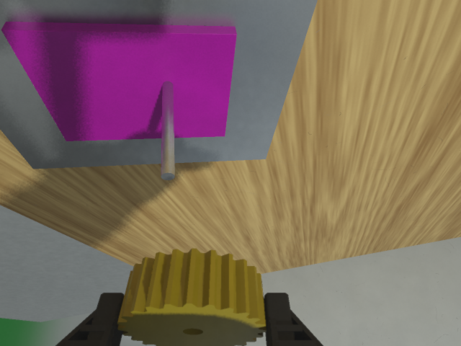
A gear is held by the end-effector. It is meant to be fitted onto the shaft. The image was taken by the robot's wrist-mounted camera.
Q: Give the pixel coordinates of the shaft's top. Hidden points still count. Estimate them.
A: x=167, y=176
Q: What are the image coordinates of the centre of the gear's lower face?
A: x=196, y=282
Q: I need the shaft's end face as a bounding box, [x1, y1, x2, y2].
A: [161, 172, 174, 180]
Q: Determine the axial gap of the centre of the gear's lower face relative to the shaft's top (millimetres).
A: 42.0 mm
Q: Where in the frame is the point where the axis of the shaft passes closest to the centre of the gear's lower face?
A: x=168, y=285
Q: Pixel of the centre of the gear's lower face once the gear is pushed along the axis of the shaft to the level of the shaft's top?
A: x=190, y=174
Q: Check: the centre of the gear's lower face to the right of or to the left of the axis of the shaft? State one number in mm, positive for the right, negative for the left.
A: 9.1
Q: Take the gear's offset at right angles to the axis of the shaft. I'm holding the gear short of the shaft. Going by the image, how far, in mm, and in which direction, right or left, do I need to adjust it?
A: 9.1 mm, left
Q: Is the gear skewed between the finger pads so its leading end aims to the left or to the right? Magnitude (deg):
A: 0°
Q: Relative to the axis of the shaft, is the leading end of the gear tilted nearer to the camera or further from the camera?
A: Further
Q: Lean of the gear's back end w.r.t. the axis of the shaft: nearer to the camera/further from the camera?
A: Nearer
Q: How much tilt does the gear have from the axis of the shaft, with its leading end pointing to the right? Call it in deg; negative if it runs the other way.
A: 8
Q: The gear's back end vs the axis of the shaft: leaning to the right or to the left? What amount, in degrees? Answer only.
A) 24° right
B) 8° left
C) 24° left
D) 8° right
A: B
